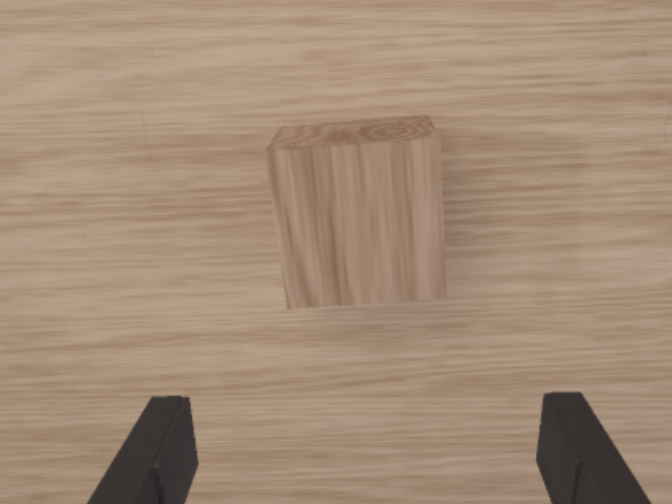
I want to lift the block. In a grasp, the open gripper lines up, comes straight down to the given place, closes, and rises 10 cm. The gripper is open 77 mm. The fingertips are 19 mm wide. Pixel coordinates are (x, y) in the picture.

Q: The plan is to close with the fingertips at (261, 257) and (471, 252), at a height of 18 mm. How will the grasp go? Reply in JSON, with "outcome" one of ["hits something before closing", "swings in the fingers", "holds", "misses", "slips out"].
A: {"outcome": "holds"}
